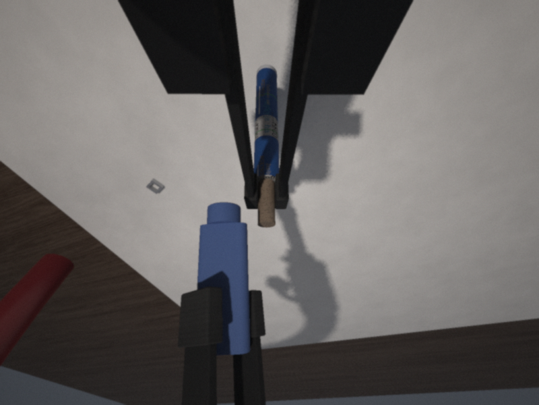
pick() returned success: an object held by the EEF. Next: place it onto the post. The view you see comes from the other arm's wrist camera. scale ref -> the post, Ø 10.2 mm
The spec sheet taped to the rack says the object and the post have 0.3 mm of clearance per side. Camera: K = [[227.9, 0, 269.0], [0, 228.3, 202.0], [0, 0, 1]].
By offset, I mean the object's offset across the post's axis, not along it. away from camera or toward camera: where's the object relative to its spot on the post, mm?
toward camera, 23.9 mm
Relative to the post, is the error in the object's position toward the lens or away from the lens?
Toward the lens
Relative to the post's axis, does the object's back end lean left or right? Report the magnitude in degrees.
right, 3.5°
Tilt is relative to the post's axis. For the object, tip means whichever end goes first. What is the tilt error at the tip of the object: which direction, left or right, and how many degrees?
Left, 3.5°
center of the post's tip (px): (266, 224)
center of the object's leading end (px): (224, 207)
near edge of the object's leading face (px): (222, 201)
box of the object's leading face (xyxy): [207, 201, 240, 212]
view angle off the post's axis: 70.0°
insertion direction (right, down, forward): [0.00, -0.90, 0.43]
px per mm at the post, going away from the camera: 0.6
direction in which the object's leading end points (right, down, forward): [-0.06, -0.94, 0.34]
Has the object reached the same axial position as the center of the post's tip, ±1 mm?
yes
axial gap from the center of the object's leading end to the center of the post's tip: 1.0 mm
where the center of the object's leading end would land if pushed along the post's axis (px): (224, 205)
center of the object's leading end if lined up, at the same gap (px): (266, 226)
